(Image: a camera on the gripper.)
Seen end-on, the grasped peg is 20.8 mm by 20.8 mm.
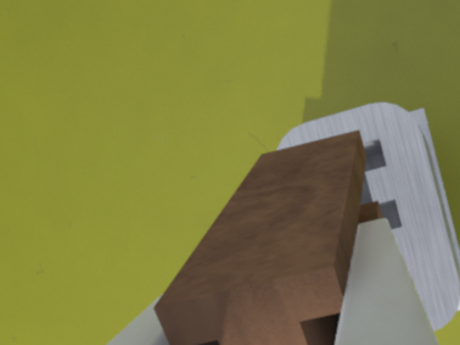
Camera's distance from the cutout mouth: 17.2 cm
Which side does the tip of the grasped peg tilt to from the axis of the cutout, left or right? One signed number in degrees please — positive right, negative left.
-6
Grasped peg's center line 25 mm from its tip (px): (312, 231)
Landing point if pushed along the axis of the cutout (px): (345, 193)
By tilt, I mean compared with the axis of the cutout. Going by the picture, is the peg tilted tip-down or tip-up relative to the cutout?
tip-up
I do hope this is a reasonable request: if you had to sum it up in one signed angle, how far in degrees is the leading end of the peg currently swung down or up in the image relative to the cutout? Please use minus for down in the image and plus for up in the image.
+18°
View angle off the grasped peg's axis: 17°
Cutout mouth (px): (347, 194)
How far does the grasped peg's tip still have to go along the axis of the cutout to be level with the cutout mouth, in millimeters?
Can't tell exactly when looking along the axis: about 13 to 31 mm. A side view would help.
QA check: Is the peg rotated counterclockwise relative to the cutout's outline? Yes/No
No
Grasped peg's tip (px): (324, 190)
